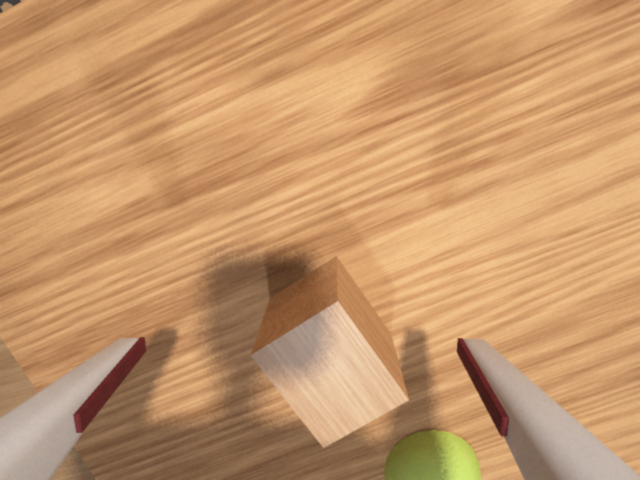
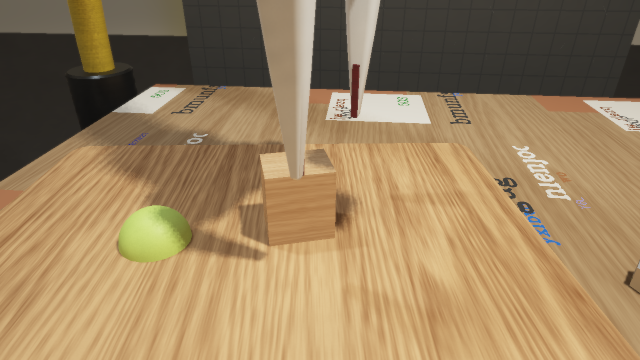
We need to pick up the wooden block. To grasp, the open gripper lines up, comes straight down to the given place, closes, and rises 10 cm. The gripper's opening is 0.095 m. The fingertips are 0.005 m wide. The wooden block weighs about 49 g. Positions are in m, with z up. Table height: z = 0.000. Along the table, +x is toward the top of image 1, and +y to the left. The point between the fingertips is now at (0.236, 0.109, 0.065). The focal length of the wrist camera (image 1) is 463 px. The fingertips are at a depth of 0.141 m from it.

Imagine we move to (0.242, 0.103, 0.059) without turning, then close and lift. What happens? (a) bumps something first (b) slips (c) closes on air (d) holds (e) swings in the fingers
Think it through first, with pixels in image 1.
Open fingertips: (169, 318) and (472, 319)
Their height above the table: 0.059 m
Way in: clear.
Between the pads: nothing. They close 0.008 m short of it.
Answer: c
